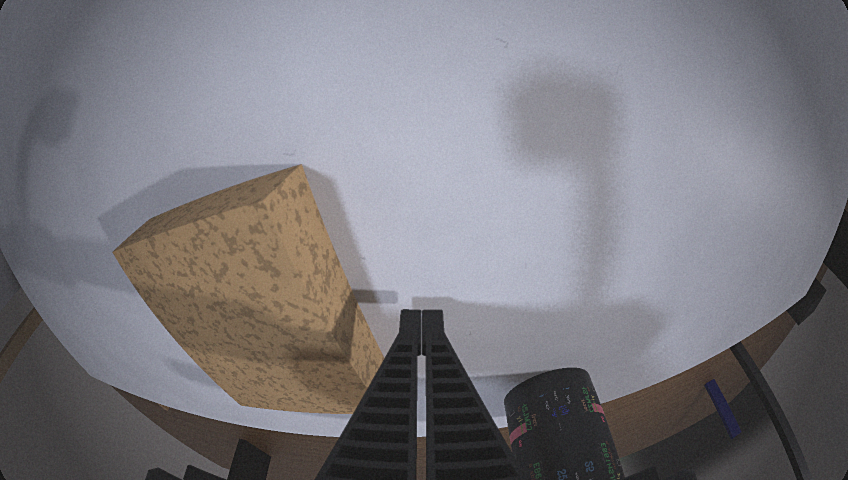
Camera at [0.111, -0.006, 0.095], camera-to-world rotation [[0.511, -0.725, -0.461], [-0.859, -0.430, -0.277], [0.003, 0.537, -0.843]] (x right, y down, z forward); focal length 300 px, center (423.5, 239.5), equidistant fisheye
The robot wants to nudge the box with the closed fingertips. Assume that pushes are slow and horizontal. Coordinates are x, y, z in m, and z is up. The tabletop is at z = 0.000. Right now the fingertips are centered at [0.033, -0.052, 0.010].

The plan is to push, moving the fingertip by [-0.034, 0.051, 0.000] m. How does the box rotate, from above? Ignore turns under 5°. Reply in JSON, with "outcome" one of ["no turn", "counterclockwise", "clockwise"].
{"outcome": "no turn"}

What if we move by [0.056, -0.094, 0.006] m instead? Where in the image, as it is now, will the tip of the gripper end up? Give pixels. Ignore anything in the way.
[646, 309]

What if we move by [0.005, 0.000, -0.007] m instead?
[428, 295]

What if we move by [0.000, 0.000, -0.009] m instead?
[421, 299]
